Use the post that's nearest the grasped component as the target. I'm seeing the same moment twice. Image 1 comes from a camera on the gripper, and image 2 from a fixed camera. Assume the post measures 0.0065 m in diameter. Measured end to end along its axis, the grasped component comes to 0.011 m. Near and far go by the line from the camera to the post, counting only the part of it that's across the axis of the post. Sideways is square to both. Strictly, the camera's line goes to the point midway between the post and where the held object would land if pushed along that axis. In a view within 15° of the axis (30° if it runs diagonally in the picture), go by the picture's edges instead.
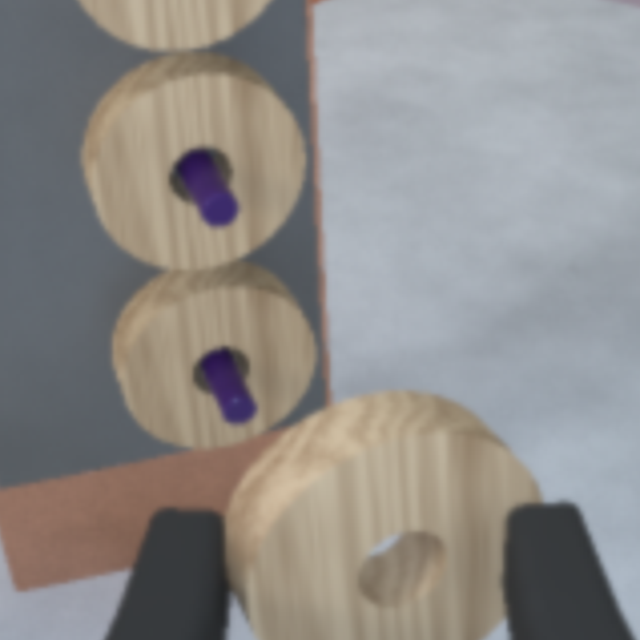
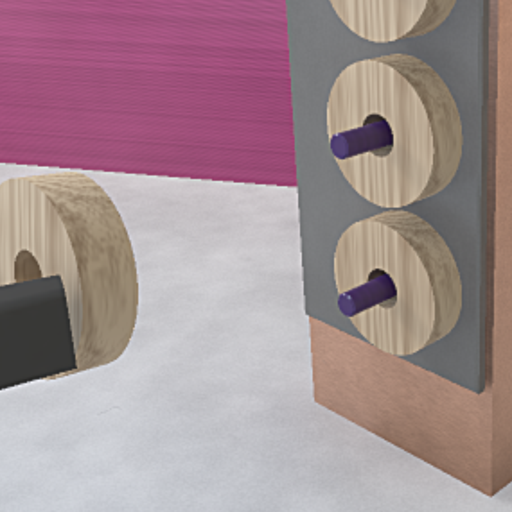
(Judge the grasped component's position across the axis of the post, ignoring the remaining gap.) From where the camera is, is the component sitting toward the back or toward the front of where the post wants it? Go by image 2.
back
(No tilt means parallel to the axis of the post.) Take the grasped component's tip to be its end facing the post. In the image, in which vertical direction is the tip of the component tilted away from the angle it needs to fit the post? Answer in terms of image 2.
Down
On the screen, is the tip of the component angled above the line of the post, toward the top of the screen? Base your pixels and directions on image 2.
No
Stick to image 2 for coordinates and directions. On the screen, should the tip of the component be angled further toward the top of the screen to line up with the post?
Yes
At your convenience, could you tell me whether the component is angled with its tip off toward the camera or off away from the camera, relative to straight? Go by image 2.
Away
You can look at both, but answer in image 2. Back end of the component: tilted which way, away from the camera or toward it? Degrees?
Toward the camera, 4°
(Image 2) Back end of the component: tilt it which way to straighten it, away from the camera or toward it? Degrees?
Away from the camera, 4°
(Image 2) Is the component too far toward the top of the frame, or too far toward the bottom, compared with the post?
Too far toward the bottom
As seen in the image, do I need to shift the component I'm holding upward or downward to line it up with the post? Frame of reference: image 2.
upward
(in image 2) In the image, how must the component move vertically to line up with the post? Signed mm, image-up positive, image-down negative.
+8.5 mm
